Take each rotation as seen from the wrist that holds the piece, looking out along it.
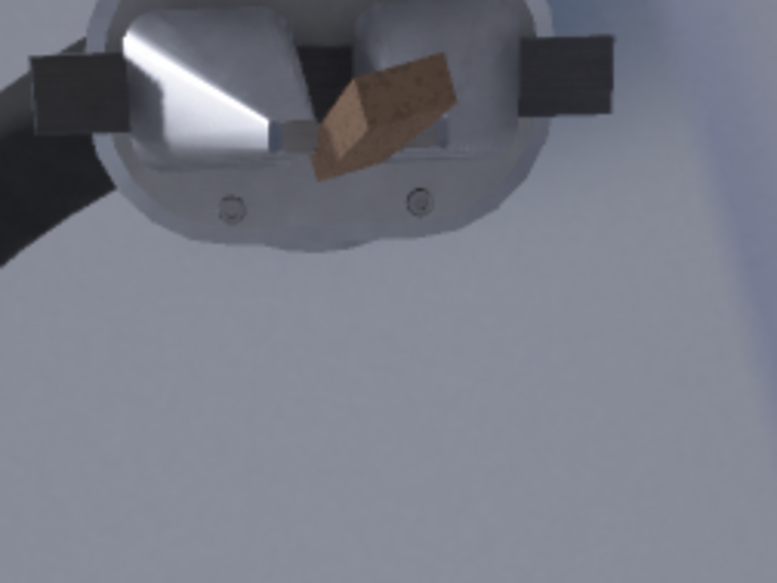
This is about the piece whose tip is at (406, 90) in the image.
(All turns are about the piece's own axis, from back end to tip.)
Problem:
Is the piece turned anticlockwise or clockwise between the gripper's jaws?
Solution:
clockwise
